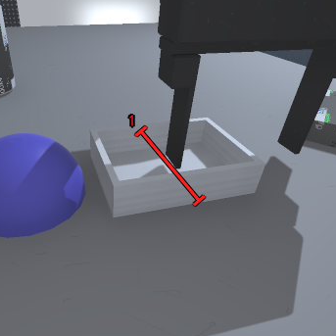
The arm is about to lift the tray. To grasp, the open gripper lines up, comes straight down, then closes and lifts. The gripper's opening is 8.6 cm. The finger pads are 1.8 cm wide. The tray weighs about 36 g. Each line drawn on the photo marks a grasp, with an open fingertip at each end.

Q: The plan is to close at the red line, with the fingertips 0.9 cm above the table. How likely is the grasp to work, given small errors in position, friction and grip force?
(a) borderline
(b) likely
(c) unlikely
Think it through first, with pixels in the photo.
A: Open fingertips: (140, 131) and (199, 200)
Way in: clear.
The fingers overlap it by 1.3 cm from their tips.
Width at the pads: 6.5 cm
Once gripped, the pads press on it head-on.
Weight: about 36 g
Center of mass: (167, 163), 0.1 cm horizontally from the middle of where it's gripped
The pads can hold that.
Answer: b
